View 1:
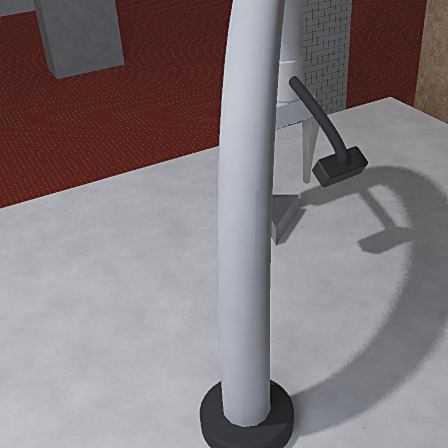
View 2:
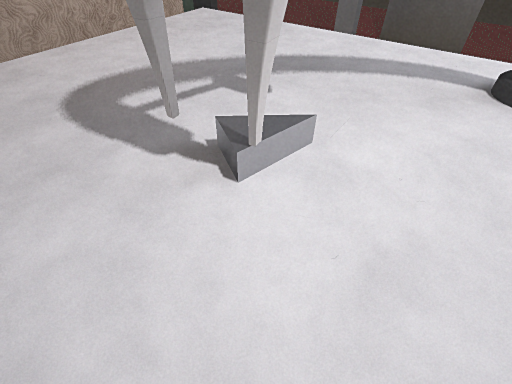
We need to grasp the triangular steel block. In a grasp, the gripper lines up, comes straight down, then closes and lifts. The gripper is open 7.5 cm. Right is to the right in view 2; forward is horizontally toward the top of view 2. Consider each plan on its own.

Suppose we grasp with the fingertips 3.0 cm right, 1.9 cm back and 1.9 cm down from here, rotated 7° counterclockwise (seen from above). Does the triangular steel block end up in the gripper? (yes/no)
no

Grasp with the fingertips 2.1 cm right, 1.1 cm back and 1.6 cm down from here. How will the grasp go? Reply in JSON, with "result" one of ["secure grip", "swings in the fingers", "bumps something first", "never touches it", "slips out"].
{"result": "slips out"}
